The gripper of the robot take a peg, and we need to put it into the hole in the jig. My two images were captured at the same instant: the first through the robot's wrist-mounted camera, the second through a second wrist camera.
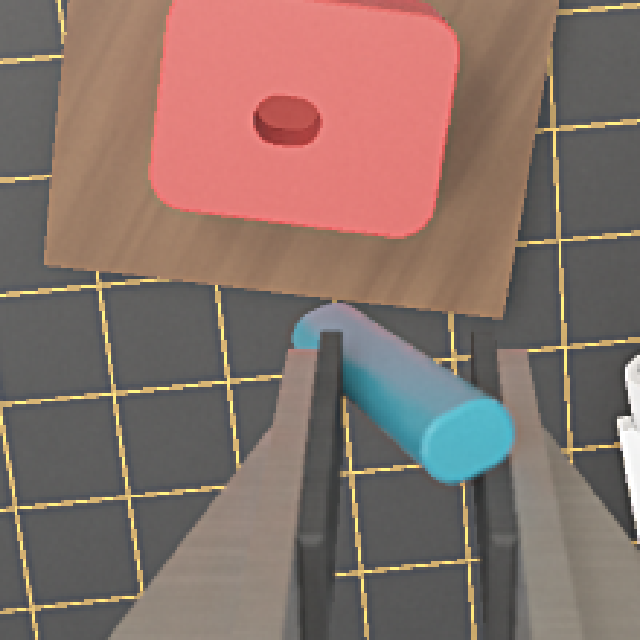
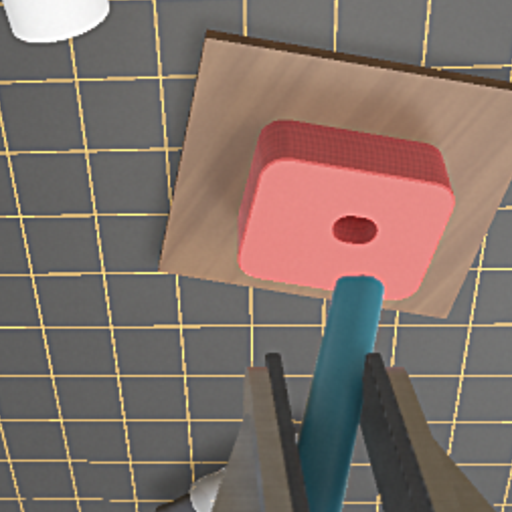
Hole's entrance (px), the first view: (287, 121)
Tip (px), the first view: (326, 332)
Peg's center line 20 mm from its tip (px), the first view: (380, 373)
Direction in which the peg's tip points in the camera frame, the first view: [-0.29, -0.08, 0.95]
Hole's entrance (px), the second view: (354, 230)
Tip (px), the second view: (359, 285)
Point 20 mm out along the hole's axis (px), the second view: (364, 302)
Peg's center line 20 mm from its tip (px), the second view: (336, 393)
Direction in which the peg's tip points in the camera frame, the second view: [0.29, -0.71, 0.64]
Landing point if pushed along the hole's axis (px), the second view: (343, 162)
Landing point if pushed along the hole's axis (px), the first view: (321, 238)
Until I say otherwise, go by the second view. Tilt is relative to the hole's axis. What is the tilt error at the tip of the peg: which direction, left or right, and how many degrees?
Right, 15°
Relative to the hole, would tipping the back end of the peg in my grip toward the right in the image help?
Yes
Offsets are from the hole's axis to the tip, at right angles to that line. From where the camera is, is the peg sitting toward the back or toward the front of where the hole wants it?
front
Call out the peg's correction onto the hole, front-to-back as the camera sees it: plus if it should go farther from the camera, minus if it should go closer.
+15.5 mm
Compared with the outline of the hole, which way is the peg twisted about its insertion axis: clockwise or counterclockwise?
It's twisted counterclockwise.
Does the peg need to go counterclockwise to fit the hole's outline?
No
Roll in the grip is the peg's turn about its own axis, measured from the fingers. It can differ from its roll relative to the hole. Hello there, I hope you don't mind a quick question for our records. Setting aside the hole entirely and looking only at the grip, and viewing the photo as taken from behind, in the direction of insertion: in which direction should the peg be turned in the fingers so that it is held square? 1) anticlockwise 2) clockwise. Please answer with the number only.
2
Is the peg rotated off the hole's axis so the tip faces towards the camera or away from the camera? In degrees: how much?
6° towards
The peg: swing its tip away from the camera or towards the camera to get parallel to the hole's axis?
Away
